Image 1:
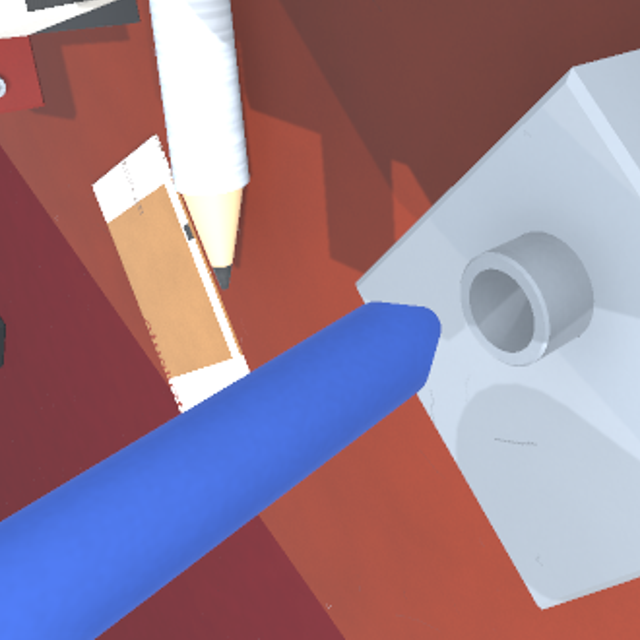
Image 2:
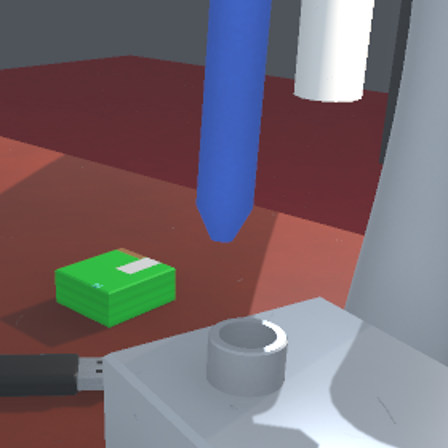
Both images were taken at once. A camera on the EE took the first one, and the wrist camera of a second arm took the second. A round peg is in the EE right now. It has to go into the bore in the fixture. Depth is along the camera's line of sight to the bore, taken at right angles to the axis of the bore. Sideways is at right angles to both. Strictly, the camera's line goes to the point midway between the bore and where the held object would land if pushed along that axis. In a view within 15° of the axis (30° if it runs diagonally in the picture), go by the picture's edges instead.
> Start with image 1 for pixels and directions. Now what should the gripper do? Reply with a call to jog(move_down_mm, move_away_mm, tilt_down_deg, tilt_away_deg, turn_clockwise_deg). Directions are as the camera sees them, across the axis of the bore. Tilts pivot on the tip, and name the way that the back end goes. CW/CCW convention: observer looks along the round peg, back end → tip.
jog(2.5, 7.4, -6, 7, 0)
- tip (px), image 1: (426, 323)
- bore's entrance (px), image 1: (500, 311)
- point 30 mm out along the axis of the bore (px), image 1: (298, 416)
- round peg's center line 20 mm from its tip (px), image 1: (288, 417)
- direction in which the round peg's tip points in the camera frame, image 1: [0.53, -0.29, 0.80]
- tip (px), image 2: (221, 240)
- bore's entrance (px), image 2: (248, 334)
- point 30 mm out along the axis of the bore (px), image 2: (258, 175)
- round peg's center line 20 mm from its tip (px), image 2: (230, 127)
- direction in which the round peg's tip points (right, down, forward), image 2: [-0.07, 0.95, 0.30]
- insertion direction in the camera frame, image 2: [-0.03, 0.89, 0.45]
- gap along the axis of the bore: 16 mm
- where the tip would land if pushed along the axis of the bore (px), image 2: (217, 320)
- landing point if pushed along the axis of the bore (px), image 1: (528, 273)
